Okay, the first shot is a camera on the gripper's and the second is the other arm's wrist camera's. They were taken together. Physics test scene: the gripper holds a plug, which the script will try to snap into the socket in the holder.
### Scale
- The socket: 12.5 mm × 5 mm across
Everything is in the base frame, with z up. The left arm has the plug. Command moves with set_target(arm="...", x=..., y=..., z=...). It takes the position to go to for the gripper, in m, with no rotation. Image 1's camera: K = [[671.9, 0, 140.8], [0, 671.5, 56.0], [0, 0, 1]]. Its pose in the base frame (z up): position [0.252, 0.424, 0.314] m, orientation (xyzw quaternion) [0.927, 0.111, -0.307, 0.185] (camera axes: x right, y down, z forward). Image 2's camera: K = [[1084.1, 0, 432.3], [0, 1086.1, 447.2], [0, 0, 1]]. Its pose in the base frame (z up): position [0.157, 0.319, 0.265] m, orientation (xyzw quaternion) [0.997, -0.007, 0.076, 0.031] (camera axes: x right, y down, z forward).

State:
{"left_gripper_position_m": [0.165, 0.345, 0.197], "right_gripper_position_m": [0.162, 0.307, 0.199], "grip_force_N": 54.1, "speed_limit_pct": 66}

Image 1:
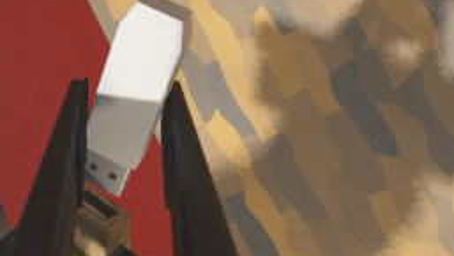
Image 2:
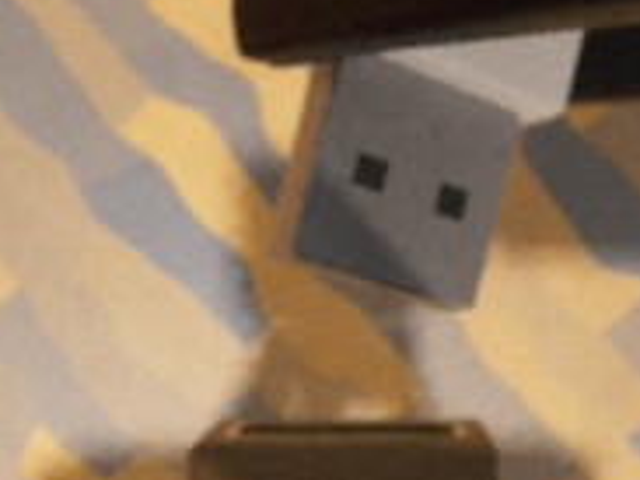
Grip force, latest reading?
54.1 N
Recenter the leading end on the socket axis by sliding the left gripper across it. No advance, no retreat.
set_target(arm="left", x=0.164, y=0.345, z=0.197)
